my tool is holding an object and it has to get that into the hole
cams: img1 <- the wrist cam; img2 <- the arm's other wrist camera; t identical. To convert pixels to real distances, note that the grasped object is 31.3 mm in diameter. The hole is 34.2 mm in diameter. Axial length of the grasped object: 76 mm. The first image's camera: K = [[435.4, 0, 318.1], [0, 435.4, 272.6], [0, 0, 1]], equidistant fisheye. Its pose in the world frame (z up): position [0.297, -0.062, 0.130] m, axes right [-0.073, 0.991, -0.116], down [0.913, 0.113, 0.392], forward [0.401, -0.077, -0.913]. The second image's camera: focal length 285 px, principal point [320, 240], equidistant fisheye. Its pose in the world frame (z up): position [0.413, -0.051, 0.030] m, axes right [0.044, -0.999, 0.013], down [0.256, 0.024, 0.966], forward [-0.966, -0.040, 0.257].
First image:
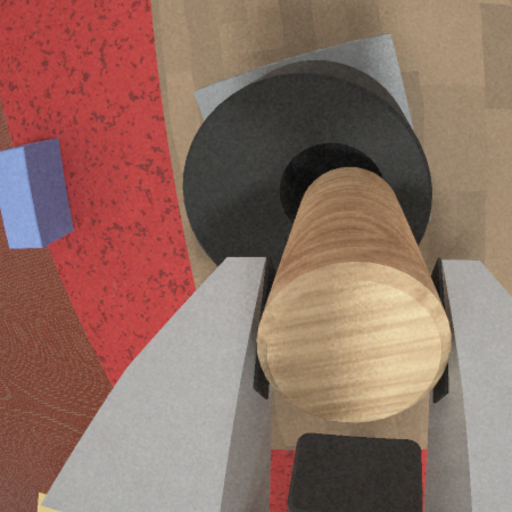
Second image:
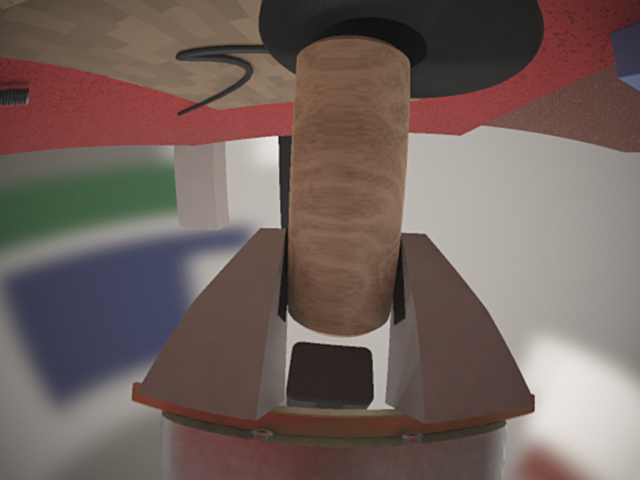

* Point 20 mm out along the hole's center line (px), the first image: [329, 220]

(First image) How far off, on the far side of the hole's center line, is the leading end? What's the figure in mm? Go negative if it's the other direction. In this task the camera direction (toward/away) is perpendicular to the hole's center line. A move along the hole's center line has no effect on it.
4.3

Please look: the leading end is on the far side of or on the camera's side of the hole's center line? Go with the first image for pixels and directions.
Far side
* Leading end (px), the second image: [353, 56]
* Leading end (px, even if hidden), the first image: [349, 214]
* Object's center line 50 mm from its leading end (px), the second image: [344, 230]
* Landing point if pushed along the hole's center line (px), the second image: [353, 41]
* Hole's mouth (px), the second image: [371, 50]

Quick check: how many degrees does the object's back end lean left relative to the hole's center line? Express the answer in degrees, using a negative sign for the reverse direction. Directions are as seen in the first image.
-1
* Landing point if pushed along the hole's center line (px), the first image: [349, 207]
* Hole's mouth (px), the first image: [332, 194]
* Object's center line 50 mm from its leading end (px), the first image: [352, 285]
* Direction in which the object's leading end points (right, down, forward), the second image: [0.05, -0.97, -0.23]

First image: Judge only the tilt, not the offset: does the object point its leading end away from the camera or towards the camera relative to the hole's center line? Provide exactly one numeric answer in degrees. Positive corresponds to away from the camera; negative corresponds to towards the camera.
8

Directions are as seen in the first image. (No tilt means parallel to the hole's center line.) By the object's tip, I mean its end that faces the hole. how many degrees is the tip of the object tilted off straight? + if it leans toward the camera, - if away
-8°
